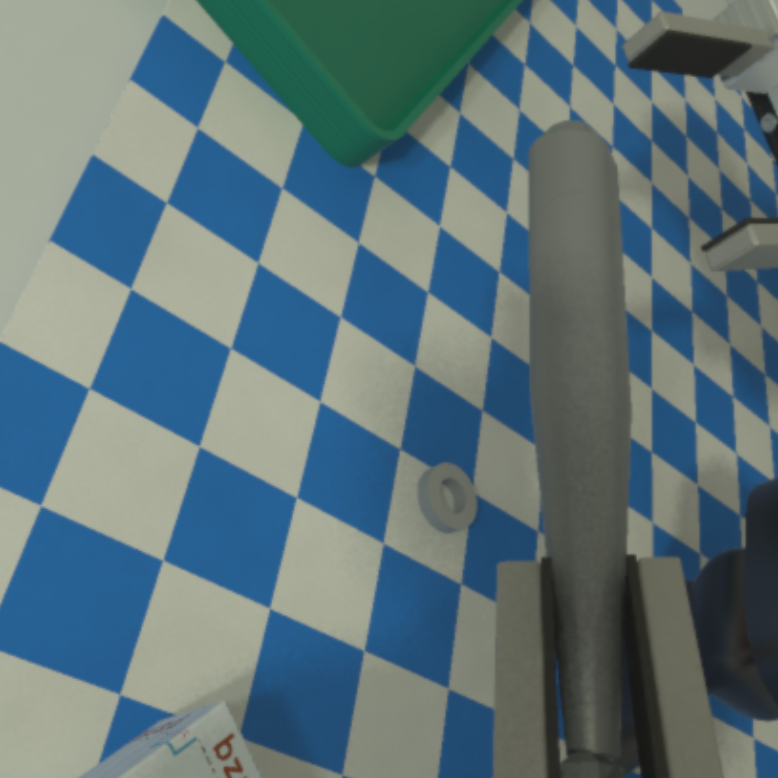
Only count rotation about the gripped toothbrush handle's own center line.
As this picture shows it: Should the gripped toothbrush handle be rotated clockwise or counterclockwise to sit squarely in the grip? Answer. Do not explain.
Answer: Clockwise
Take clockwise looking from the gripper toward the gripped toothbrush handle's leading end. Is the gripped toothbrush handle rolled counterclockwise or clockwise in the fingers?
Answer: Counterclockwise
